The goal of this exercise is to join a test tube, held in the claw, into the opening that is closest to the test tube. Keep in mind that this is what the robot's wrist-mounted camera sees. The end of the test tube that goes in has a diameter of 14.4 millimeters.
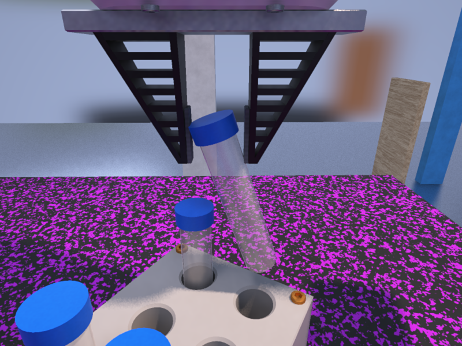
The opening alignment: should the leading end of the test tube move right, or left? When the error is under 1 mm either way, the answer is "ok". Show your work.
Leading end at (261, 262), opening at (254, 301)
Gap along the axis ≈ 13.5 mm
Pushed straight in, it lands at (260, 284)
Its miss has a component of 5.2 px right
Scale that way ≈ 2.19 px/mm
Offset = 5.2 / 2.19 = 2.4 mm
So: Left
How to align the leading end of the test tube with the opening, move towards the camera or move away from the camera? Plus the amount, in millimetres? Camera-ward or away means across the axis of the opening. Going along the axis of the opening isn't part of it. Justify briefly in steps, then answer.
Leading end at (261, 262), opening at (254, 301)
Gap along the axis ≈ 13.5 mm
Pushed straight in, it lands at (260, 284)
Its miss has a component of 17.0 px away from the camera
Scale that way ≈ 1.66 px/mm
Offset = 17.0 / 1.66 = 10.2 mm
So: Towards, 10.2 mm
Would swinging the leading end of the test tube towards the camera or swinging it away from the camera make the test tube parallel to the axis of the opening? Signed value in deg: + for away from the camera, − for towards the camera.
-3
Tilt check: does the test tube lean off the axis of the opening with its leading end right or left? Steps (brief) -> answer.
Leading end at (261, 262)
50 mm back along its center line: (227, 166)
If it were straight, that would be at (266, 159)
The difference has a component of 38.9 px left
At about 2.56 px/mm, that's 38.9 / 2.56 = 15.2 mm
Its tail end leans asin(15.2 / 50) = 18° that way, so its leading end points right
So: Right
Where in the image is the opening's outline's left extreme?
(235, 299)
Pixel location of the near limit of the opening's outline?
(253, 317)
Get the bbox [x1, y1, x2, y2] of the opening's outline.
[235, 287, 273, 317]
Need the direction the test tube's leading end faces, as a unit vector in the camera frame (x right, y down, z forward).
[0.31, 0.87, 0.39]
